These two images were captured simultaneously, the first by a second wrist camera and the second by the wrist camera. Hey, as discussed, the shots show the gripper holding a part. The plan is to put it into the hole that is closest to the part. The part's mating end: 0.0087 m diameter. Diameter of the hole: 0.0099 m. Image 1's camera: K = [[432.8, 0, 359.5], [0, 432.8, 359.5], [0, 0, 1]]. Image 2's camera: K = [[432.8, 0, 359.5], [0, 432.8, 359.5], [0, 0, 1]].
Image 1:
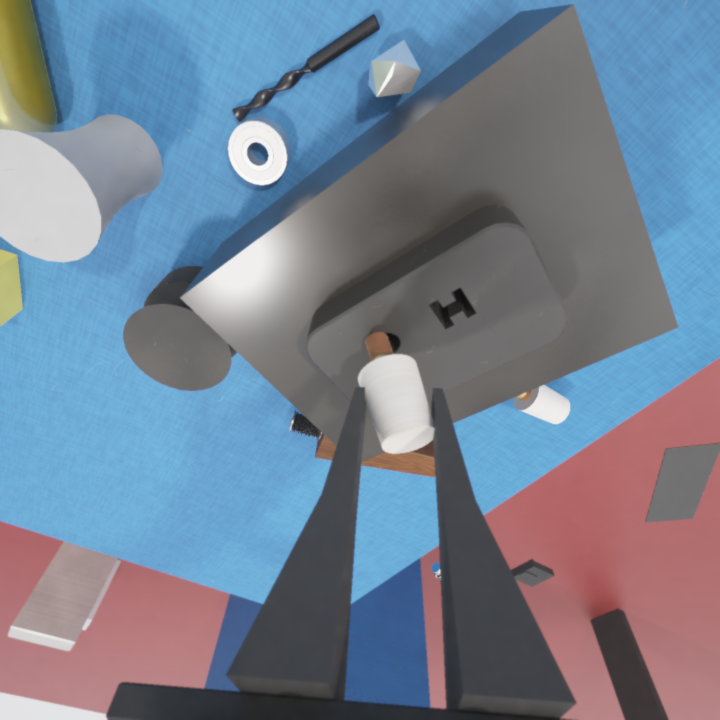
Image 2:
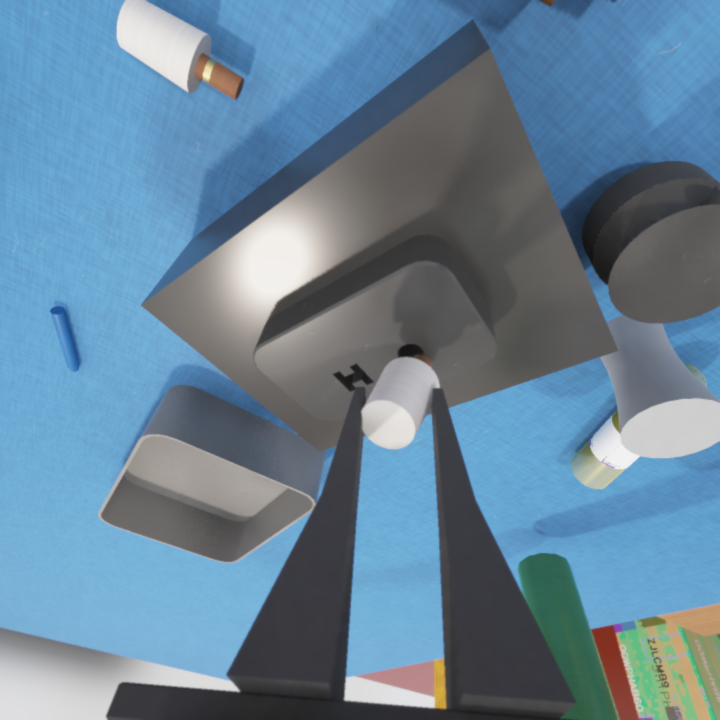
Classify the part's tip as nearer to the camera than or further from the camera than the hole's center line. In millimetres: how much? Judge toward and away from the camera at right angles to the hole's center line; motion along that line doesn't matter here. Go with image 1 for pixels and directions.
3.5 mm nearer
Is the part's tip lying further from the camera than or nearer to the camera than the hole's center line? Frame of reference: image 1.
Nearer
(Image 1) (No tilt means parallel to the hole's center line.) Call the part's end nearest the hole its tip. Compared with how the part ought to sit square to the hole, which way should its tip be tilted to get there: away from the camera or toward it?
Away from the camera
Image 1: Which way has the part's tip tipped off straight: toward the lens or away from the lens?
Toward the lens, by 16°.
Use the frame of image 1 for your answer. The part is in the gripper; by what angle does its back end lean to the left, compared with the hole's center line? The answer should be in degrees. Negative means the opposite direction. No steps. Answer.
-15
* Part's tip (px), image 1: (376, 339)
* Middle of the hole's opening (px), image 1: (387, 344)
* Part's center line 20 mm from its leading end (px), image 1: (390, 381)
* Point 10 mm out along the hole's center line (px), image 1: (387, 359)
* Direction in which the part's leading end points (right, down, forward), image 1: [-0.22, -0.78, 0.59]
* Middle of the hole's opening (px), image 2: (410, 353)
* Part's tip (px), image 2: (421, 363)
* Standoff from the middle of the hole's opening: 1.7 mm
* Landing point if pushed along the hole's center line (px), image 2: (421, 360)
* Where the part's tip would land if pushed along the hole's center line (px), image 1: (376, 336)
